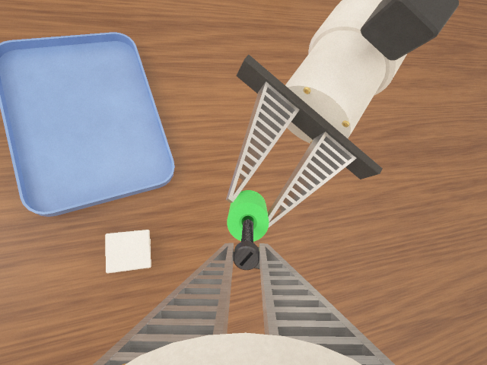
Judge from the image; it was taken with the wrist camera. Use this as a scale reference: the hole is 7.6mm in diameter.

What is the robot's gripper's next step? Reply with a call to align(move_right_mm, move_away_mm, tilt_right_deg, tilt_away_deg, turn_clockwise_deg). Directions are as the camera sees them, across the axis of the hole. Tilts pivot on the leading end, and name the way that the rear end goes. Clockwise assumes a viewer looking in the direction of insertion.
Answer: align(-0.1, 0.2, 1, -1, 0)
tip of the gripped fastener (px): [248, 224]
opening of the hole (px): [247, 222]
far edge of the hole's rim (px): [247, 229]
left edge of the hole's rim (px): [241, 222]
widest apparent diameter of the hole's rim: 13 px
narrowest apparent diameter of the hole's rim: 12 px
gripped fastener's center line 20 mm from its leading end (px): [247, 239]
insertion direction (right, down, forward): [0.02, -0.23, 0.97]
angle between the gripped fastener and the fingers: 2 degrees
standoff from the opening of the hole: 3 mm
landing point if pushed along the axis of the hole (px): [248, 222]
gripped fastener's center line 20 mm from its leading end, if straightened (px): [247, 239]
